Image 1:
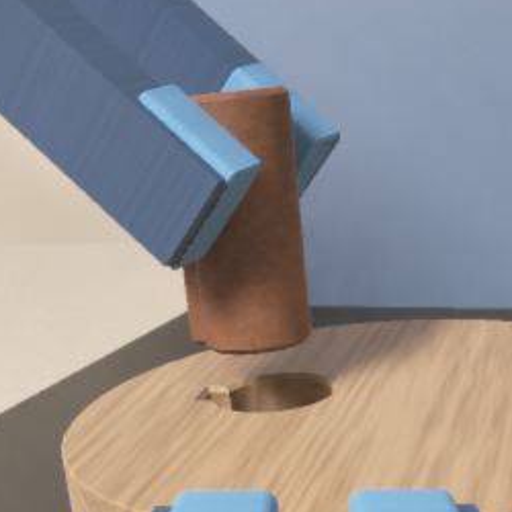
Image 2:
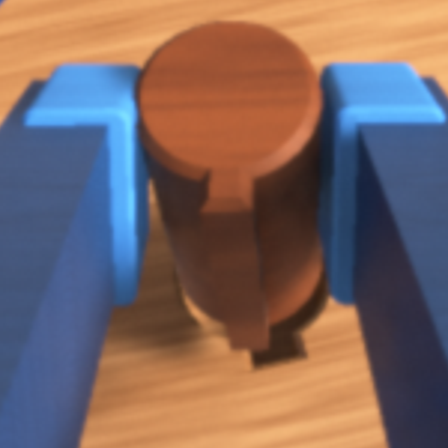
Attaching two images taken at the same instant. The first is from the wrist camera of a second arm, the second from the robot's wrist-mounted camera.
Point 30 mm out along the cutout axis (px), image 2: (253,168)
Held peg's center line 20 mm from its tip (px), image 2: (240,197)
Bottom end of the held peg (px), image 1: (259,343)
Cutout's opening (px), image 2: (253,272)
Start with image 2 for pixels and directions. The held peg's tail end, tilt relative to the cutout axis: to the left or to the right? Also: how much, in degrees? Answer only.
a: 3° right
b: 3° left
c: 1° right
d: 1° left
b
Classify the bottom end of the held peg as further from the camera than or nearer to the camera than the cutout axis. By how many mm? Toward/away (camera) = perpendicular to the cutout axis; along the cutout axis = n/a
3 mm nearer
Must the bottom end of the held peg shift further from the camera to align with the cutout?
Yes
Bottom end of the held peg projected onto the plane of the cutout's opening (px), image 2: (249,289)
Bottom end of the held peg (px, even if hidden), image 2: (249,263)
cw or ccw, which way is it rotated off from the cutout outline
cw
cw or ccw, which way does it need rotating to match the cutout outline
ccw
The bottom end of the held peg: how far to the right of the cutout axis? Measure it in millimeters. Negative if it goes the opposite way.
-1
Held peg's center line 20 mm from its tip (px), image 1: (247,231)
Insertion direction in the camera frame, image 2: [0.06, 0.57, 0.82]
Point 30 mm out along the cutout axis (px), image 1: (257,226)
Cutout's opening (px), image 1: (275,391)
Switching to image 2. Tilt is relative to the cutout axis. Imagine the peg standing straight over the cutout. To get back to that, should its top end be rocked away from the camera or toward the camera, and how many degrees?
Away from the camera, 2 degrees.
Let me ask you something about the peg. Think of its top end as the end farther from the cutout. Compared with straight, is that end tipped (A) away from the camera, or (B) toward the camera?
B
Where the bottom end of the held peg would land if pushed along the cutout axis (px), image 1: (264,390)
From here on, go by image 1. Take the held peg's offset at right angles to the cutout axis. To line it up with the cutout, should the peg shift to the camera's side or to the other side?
the camera's side
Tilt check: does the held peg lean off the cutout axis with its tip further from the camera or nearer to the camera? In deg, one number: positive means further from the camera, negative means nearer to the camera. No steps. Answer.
-3
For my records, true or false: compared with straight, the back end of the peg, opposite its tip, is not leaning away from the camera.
False
